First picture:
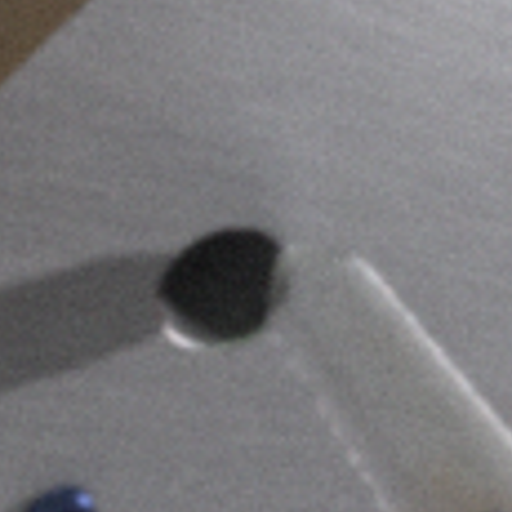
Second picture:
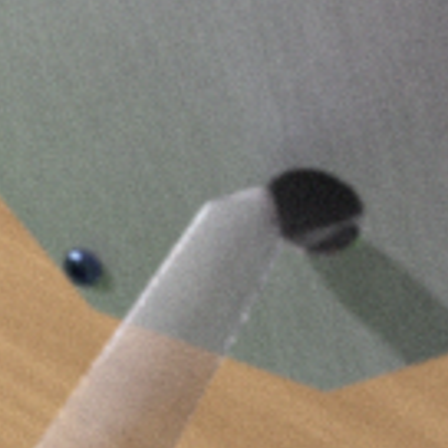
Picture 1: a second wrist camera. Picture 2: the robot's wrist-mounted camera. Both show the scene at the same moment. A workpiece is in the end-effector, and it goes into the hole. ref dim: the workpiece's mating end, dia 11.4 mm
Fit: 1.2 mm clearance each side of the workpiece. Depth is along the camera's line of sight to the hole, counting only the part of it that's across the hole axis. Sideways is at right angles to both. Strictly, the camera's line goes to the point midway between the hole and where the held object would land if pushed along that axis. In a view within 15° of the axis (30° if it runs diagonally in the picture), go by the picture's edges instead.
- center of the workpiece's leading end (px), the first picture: (289, 257)
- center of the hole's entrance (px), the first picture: (227, 289)
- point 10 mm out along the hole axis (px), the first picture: (255, 335)
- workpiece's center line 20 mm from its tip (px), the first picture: (358, 350)
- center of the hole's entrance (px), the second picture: (312, 213)
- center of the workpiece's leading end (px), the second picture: (262, 195)
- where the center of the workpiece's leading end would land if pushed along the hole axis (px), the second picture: (266, 189)
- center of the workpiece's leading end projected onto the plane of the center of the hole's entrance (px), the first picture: (284, 250)
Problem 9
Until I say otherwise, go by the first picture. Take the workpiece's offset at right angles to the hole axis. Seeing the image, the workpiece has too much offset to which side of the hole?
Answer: The right
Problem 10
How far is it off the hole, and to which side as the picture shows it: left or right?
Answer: 7 mm to the right
